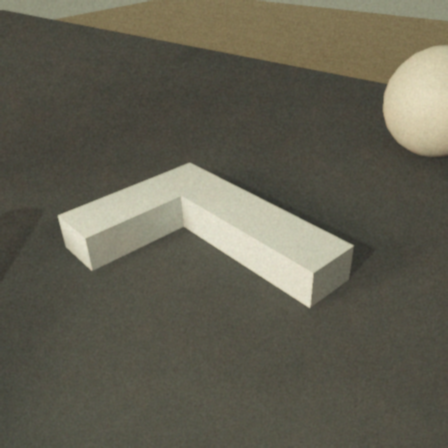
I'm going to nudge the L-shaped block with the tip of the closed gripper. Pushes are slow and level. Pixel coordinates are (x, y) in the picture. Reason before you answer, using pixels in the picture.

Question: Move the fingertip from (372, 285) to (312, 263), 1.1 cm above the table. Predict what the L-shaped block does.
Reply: Center of mass: (202, 223)
Looking along the push, its line passes 0.1 cm left of the center of mass.
That leaves almost no lever to turn it.
Answer: It slides along with almost no turn.
